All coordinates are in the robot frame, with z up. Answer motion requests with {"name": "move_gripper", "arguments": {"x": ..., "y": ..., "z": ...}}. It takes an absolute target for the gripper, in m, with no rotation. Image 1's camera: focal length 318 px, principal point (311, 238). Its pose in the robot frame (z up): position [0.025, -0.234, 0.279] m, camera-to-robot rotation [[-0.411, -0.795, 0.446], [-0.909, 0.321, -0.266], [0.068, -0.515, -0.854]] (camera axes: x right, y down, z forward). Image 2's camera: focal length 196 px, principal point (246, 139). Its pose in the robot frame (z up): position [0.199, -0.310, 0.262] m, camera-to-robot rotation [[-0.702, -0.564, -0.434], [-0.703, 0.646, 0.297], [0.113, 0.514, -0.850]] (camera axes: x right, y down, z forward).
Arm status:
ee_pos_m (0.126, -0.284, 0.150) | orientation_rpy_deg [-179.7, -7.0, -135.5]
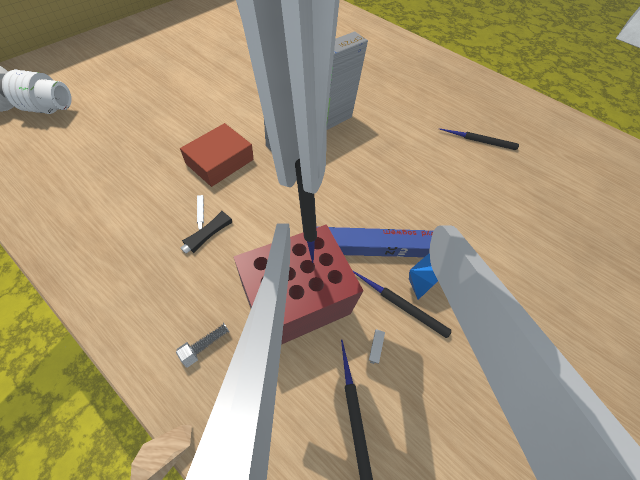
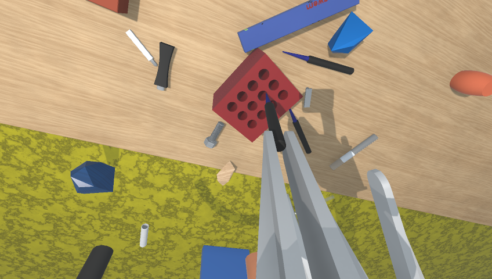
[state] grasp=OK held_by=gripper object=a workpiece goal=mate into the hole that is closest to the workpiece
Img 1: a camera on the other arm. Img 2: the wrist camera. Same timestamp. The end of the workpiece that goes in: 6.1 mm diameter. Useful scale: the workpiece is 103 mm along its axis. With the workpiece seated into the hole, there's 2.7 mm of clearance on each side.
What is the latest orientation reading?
[-179.7, -7.0, -135.5]
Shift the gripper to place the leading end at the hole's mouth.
{"name": "move_gripper", "arguments": {"x": 0.126, "y": -0.280, "z": 0.147}}
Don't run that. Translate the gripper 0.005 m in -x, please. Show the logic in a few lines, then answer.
Now at (0.126, -0.284, 0.150)
Move by (-0.005, 0.000, 0.000)
x: 0.126 - 0.005 = 0.121
y: -0.284 + 0.000 = -0.284
z: 0.150 + 0.000 = 0.150
So: {"name": "move_gripper", "arguments": {"x": 0.121, "y": -0.284, "z": 0.150}}
